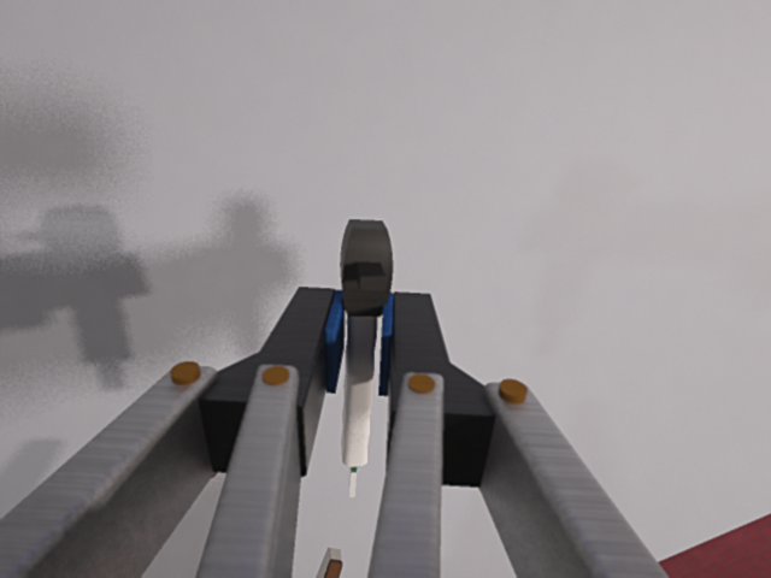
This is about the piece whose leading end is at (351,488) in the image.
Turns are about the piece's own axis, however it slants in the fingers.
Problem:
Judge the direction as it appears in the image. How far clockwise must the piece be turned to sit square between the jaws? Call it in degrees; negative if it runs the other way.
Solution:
+9
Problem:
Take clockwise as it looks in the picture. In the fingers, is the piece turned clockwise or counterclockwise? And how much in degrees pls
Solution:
9° counterclockwise
